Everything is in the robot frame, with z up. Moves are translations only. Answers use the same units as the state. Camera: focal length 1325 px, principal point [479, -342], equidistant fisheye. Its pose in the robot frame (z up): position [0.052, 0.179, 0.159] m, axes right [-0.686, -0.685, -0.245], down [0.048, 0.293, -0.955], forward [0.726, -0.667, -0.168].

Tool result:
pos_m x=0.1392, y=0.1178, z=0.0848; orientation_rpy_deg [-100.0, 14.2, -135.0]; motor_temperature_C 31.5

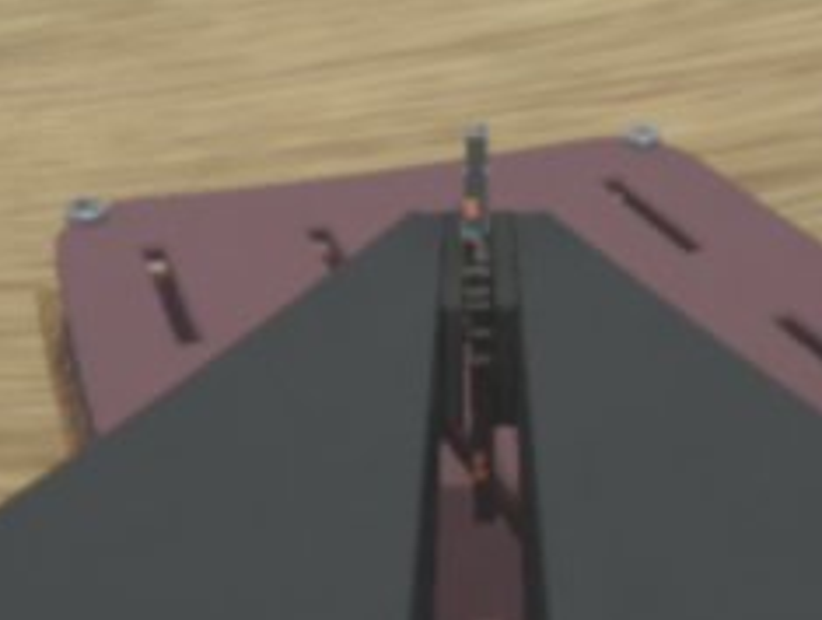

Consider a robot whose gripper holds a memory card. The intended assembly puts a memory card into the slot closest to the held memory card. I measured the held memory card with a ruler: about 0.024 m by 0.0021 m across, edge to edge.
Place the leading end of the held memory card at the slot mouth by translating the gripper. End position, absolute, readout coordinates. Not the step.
x=0.1406, y=0.1181, z=0.0822
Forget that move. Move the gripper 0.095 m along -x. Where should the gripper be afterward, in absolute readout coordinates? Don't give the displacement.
x=0.0442, y=0.1178, z=0.0848
